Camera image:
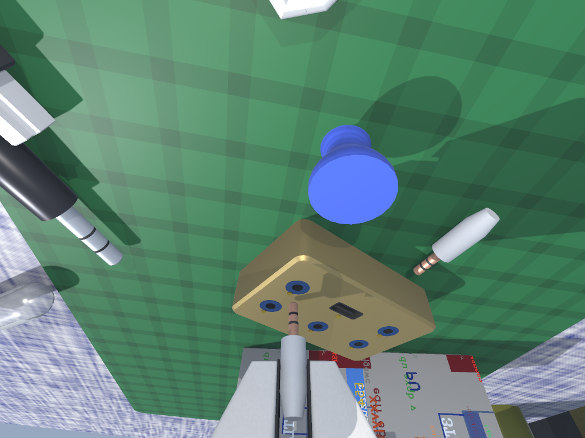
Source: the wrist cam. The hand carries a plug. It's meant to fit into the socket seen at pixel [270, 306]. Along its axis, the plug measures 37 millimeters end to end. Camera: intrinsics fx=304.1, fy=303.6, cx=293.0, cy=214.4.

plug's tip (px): (293, 303)
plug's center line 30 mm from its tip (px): (293, 391)
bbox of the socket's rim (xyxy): [265, 303, 275, 308]
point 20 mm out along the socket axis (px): (264, 357)
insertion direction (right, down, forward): [0.05, -0.68, 0.73]
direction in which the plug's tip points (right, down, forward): [0.00, -0.71, 0.71]
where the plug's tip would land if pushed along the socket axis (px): (293, 299)
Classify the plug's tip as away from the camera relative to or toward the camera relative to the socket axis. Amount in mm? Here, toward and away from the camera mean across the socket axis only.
toward, 6.2 mm
